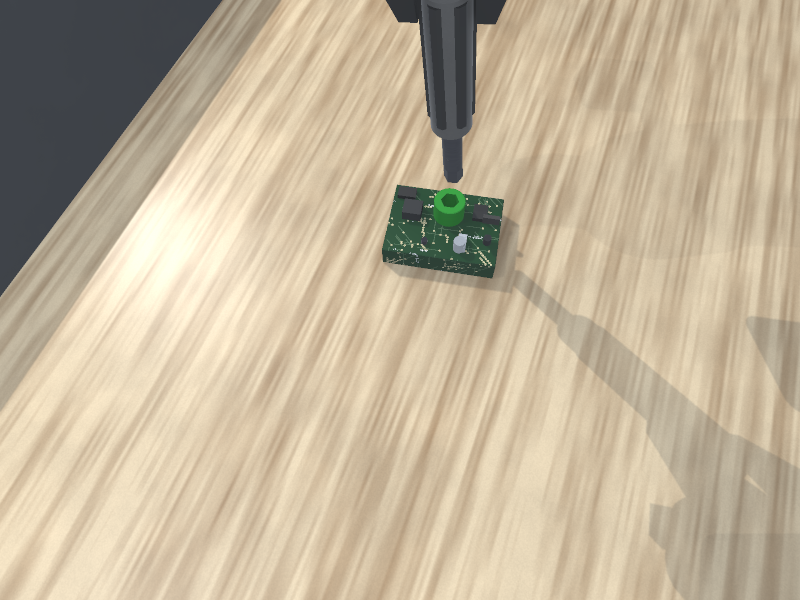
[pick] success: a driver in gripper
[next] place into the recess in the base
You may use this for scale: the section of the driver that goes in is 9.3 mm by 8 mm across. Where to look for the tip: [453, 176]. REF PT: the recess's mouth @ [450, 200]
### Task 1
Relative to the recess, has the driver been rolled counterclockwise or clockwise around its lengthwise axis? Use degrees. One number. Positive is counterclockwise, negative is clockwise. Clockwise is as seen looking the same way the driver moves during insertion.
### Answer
2
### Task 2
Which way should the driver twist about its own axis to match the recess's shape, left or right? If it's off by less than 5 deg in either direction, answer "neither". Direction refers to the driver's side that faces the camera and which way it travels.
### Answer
neither
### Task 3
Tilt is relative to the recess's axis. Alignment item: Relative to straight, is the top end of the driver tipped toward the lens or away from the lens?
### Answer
The top end is tipped 5° toward the lens.
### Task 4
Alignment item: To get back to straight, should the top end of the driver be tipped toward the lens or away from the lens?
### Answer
The top end should be tipped 5° away from the lens.
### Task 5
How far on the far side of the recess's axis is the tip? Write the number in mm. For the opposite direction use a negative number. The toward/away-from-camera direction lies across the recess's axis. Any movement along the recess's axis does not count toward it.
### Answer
-1
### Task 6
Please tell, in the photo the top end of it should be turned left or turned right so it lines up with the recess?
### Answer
right
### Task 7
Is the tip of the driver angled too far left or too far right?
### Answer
Too far right
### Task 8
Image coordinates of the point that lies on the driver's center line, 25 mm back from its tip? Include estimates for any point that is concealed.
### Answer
[452, 144]
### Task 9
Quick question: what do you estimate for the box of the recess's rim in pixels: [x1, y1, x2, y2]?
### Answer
[441, 193, 458, 207]
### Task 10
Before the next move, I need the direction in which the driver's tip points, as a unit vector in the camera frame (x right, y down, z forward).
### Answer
[0.10, 0.37, 0.92]
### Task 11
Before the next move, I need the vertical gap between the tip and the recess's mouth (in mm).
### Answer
21
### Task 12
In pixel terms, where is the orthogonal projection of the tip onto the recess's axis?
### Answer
[452, 175]
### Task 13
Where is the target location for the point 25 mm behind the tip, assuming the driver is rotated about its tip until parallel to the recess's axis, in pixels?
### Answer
[456, 141]
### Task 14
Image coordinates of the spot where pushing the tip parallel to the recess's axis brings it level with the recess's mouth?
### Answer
[450, 201]
